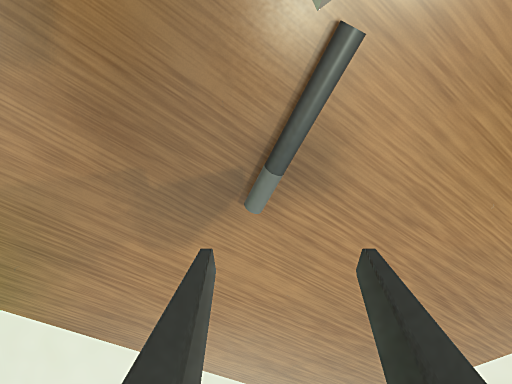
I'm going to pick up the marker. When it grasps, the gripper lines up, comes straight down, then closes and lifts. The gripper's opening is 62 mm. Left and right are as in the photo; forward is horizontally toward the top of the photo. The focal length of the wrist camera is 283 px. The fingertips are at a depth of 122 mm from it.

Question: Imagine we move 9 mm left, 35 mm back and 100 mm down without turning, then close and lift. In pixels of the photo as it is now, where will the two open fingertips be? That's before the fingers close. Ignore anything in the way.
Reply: [223, 188] and [302, 188]

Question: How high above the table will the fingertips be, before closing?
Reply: 7 mm

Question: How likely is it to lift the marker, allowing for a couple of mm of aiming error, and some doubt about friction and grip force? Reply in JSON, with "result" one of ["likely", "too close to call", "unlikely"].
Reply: {"result": "likely"}

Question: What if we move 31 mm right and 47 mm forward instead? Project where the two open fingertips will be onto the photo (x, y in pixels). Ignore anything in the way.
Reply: [296, 166] and [487, 165]

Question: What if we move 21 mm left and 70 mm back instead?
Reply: [188, 338] and [295, 339]

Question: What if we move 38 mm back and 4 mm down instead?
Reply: [221, 300] and [340, 301]

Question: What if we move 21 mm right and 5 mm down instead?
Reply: [264, 252] and [405, 252]

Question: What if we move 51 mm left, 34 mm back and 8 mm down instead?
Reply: [125, 288] and [242, 289]

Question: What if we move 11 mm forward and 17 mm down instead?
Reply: [217, 214] and [353, 214]

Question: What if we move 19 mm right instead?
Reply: [259, 260] and [404, 260]

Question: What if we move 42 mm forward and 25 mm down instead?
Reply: [213, 144] and [364, 143]
